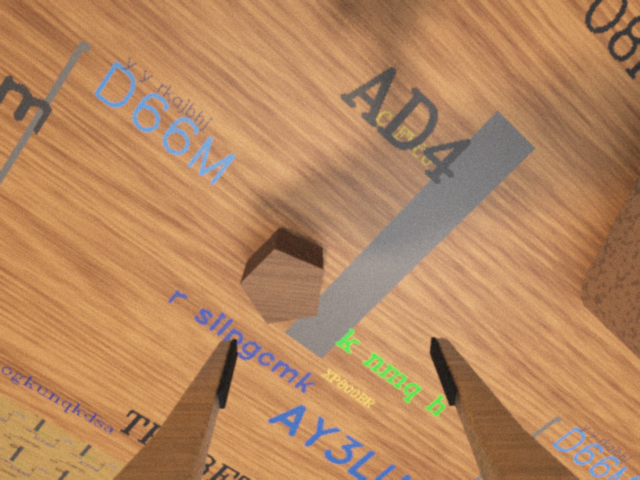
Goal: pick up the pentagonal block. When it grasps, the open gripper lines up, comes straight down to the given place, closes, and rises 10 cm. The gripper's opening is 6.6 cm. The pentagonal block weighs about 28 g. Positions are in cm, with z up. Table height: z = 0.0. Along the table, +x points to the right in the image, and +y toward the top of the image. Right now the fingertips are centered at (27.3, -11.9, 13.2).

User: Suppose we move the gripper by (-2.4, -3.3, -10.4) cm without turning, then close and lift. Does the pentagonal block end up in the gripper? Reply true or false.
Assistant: true
